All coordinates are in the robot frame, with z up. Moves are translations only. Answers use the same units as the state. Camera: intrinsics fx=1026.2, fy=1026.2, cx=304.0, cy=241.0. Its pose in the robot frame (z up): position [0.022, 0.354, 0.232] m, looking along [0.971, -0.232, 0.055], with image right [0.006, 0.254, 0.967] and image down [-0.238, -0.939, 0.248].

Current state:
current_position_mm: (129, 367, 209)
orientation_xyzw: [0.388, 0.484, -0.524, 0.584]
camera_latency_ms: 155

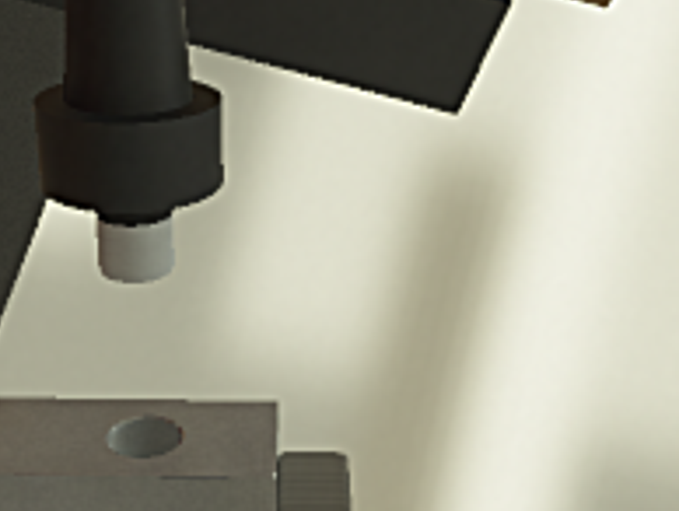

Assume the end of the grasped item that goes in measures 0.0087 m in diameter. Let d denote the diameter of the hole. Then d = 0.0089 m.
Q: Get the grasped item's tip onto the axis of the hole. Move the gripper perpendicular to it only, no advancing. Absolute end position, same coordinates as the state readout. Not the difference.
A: (129, 367, 209)
